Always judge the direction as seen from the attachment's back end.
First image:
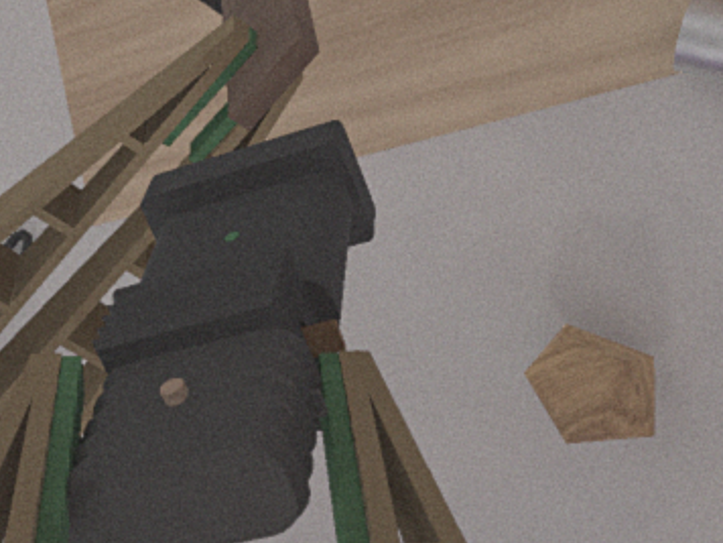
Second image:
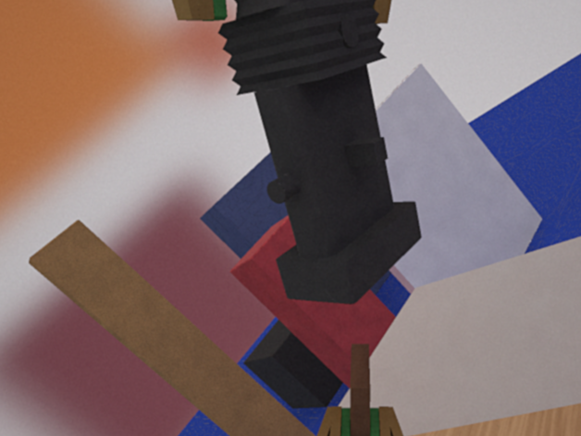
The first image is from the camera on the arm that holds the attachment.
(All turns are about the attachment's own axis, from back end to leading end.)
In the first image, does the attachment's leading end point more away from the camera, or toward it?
away

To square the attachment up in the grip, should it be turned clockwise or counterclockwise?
clockwise
